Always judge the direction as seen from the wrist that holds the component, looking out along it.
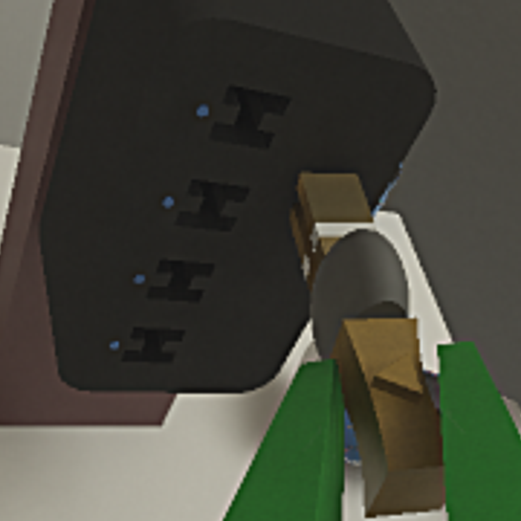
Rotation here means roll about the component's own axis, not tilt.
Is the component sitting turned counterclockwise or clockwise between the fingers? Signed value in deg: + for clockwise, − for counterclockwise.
25
